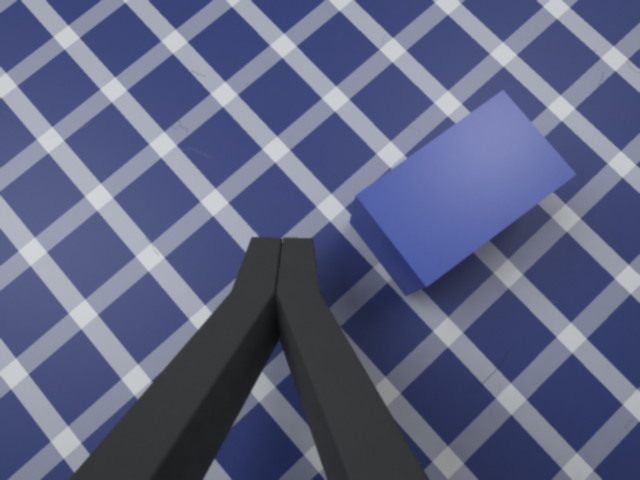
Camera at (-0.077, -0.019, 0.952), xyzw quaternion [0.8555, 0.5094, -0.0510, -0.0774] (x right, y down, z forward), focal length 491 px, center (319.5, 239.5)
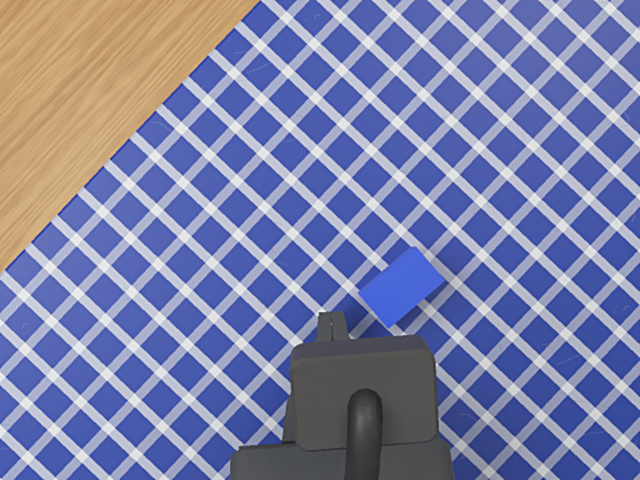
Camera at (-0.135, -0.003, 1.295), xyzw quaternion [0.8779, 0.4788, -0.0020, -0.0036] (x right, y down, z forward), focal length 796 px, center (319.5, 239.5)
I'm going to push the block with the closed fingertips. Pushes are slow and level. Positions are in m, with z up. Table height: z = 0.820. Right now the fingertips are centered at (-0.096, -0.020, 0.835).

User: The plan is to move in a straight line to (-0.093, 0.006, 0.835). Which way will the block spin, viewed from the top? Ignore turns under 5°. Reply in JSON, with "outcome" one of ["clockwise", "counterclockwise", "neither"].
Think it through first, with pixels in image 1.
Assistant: The push goes from (283, 263) to (385, 225).
In image 1, it goes mostly right.
The center of mass is at (450, 201).
The push's line passes through the center of mass.
Pushing right, through the center of mass, slides it with almost no turn.
Answer: {"outcome": "neither"}

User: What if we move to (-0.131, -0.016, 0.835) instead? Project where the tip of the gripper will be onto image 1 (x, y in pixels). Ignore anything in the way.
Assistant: (232, 137)
